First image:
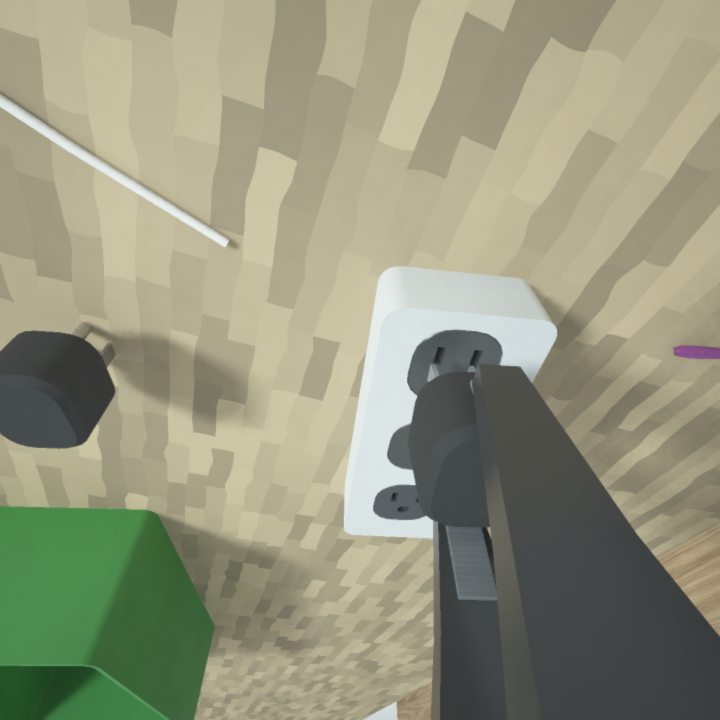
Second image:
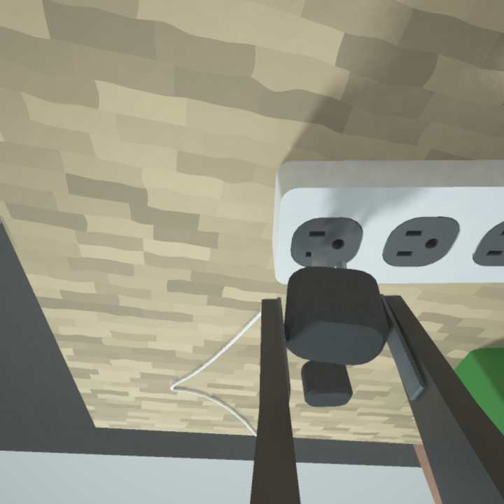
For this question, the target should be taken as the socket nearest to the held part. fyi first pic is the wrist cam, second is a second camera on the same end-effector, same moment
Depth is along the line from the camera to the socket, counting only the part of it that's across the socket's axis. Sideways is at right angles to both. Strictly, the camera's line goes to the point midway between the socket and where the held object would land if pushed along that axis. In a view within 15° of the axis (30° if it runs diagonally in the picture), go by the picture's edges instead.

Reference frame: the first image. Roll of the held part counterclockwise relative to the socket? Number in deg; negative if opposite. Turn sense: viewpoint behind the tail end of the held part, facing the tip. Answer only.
2

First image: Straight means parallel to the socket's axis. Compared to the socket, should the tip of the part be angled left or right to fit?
Right.

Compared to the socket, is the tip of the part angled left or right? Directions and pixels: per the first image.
Left.

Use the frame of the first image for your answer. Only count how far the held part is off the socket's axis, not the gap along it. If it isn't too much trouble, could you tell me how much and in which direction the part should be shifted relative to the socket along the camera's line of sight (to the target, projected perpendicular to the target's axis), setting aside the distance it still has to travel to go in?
2 mm away from the camera

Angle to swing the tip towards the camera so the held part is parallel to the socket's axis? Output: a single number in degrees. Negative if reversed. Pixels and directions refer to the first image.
8

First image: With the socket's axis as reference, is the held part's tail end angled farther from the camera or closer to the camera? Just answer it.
closer
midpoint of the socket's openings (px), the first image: (453, 368)
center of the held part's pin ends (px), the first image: (447, 385)
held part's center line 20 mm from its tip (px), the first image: (462, 424)
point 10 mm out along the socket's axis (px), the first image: (459, 388)
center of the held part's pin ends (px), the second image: (328, 262)
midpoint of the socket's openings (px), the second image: (326, 244)
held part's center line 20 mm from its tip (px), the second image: (330, 295)
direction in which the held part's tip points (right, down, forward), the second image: [0.15, -0.64, 0.75]
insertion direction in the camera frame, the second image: [-0.01, -0.66, 0.75]
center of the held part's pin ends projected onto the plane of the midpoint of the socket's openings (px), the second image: (324, 250)
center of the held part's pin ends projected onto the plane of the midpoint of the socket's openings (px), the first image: (442, 367)

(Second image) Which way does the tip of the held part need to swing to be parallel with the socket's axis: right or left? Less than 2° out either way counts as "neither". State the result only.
left

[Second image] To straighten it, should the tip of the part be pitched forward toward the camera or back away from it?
The tip should be pitched forward toward the camera.
